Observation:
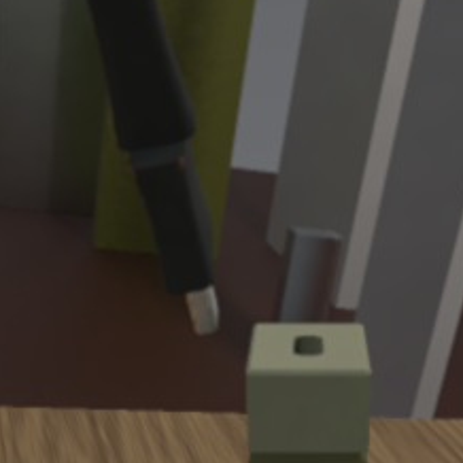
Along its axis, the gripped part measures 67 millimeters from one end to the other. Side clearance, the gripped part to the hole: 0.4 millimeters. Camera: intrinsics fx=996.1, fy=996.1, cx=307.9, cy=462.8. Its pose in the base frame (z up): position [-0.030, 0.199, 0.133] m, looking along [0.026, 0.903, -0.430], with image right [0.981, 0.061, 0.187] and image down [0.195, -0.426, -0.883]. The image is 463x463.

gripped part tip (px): (206, 319)
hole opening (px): (308, 345)
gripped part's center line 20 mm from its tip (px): (162, 151)
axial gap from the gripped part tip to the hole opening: 3.0 mm
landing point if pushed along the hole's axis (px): (208, 344)

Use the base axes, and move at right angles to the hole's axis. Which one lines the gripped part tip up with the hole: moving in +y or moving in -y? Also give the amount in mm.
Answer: +y, 0.5 mm

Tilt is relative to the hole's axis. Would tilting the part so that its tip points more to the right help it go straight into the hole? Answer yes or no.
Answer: no

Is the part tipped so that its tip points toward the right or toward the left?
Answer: Its tip points toward the right.

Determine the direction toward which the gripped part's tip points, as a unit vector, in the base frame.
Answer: [0.31, 0.28, -0.91]

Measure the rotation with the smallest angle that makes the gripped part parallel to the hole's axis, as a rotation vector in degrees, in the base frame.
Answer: [-16, 8, -3]

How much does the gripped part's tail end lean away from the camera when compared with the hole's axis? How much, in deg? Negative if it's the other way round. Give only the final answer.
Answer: -16

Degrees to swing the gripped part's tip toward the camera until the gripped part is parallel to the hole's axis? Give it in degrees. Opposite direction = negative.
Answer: 16
